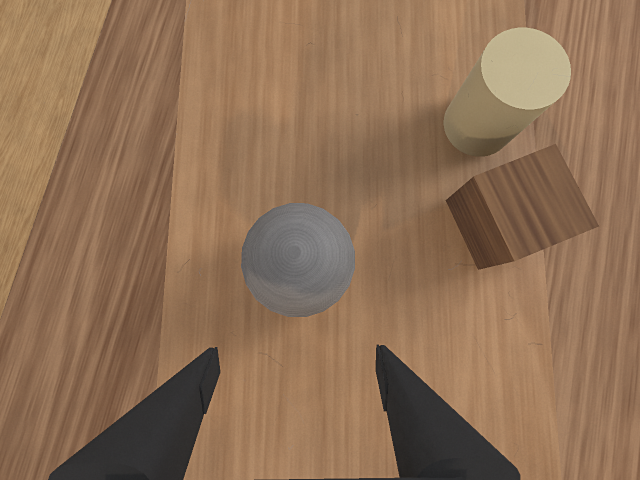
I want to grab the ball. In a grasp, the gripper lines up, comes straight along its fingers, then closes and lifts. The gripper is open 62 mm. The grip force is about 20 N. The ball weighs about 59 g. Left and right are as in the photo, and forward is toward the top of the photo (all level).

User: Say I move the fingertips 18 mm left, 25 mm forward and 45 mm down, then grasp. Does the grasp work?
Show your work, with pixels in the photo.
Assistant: Open fingertips: (207, 298) and (327, 296)
Their height above the table: 22 mm
Way in: a finger hits the ball at (329, 301).
Answer: No.
